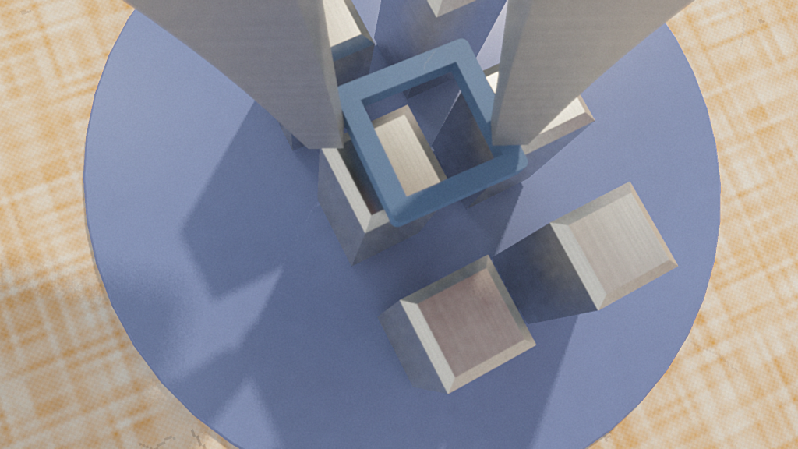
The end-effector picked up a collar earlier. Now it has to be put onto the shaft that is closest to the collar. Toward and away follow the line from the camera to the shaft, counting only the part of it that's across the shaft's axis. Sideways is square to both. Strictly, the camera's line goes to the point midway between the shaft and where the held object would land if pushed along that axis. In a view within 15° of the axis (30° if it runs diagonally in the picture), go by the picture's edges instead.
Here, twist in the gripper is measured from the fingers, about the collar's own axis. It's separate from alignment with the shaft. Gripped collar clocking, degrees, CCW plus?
+25°

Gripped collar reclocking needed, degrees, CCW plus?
-25°

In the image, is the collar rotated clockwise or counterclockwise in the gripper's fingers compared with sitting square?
counterclockwise

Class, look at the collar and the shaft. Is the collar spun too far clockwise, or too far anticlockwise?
clockwise

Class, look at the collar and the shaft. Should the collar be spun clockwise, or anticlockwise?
anticlockwise

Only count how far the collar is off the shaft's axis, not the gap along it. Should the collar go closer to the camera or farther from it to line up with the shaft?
Closer

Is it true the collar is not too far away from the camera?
No

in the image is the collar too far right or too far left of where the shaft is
too far right

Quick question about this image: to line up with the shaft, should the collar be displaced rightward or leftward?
It should be displaced leftward.

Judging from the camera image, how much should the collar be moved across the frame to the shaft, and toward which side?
4.3 mm toward the left
